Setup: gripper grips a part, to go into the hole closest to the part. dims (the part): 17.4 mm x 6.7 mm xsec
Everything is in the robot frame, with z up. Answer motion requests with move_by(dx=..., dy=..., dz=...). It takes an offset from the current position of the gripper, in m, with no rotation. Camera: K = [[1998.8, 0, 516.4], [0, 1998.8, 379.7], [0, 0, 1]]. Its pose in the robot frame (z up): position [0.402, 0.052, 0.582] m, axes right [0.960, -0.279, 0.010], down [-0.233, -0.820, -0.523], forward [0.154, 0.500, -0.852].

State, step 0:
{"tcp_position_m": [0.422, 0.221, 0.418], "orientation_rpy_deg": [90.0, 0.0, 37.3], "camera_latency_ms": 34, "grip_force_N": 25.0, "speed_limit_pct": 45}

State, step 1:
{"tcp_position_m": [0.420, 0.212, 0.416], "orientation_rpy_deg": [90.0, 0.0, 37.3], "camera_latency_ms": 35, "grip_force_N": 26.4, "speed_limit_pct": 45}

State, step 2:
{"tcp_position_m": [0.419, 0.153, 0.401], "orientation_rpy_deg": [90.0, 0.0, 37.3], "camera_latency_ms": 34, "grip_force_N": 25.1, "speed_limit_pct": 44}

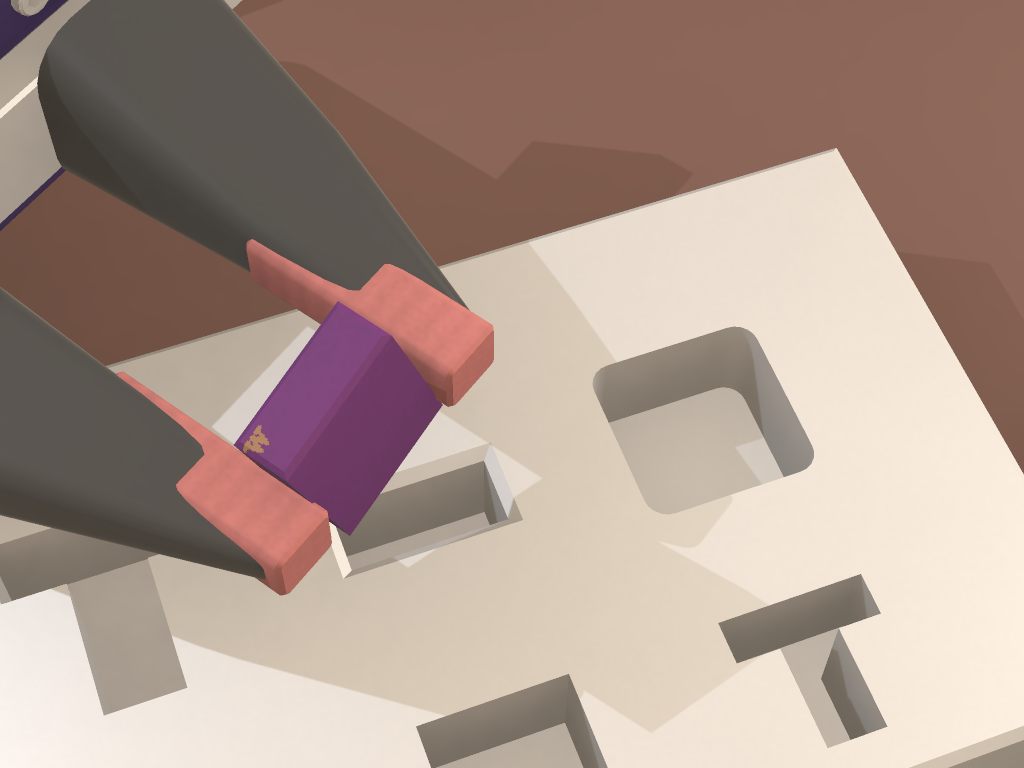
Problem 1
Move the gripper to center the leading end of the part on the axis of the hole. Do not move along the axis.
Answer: move_by(dx=0.004, dy=-0.001, dz=0.000)
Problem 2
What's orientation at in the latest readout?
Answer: [90.0, 0.0, 37.3]
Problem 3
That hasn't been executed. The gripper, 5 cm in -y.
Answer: move_by(dx=0.000, dy=-0.050, dz=0.000)
